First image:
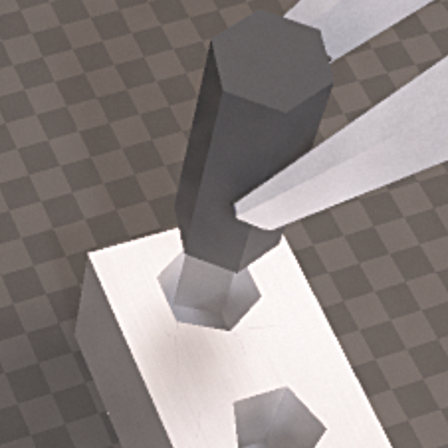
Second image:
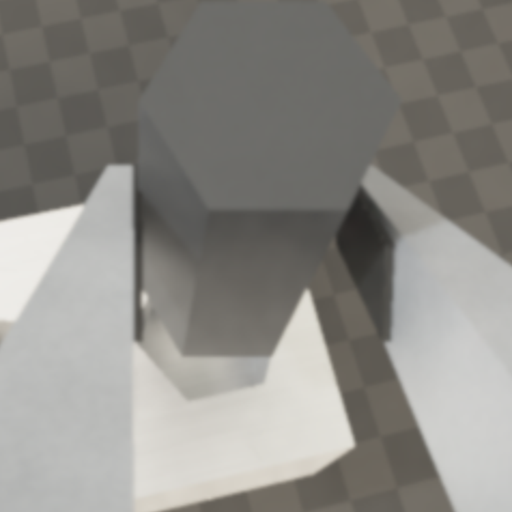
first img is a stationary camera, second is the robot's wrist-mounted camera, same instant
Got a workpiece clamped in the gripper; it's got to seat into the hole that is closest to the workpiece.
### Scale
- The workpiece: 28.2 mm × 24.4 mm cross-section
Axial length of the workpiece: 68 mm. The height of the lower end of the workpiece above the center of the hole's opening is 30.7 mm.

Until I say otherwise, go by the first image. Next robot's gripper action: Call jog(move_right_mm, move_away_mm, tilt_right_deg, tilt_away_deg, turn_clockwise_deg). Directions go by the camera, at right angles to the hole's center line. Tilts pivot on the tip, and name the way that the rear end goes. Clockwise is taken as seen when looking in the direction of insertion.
jog(0.2, 0.1, 0, 1, -12)
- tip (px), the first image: (226, 225)
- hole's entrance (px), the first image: (209, 286)
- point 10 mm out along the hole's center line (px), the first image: (214, 267)
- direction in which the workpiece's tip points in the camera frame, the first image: [-0.02, 0.50, 0.87]
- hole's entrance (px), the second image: (209, 323)
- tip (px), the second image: (223, 279)
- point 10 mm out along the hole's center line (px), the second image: (213, 310)
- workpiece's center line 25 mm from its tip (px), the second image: (236, 229)
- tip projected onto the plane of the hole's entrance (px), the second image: (208, 322)
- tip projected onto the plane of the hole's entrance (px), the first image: (208, 287)
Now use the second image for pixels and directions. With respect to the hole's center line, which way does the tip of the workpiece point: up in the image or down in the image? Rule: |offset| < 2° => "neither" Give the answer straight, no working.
neither
